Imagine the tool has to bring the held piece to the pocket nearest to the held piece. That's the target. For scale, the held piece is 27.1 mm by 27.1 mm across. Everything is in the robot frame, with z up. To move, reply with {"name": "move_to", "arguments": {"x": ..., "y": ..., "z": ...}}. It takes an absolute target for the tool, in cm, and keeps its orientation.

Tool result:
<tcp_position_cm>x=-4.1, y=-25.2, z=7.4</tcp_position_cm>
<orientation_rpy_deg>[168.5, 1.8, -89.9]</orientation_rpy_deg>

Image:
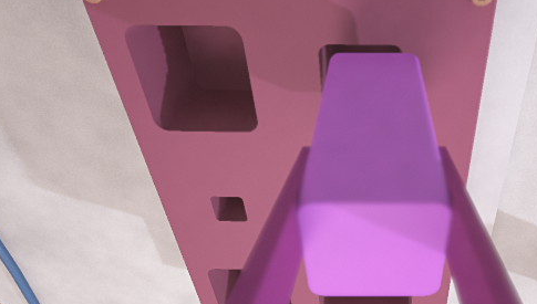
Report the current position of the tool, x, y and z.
x=-4.1, y=-25.2, z=7.4
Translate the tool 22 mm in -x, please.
{"name": "move_to", "arguments": {"x": -6.3, "y": -25.2, "z": 7.4}}
